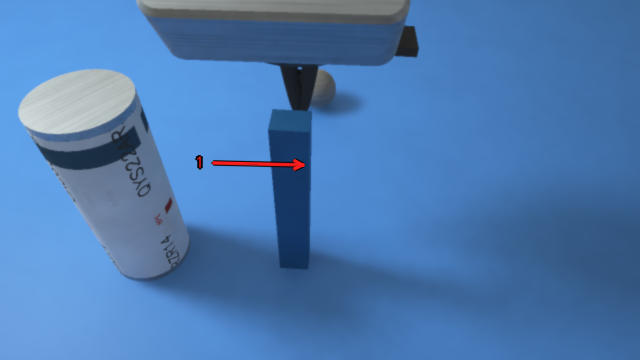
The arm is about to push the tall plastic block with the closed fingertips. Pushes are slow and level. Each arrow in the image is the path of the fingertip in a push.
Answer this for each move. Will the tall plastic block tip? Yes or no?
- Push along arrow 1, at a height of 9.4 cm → Yes
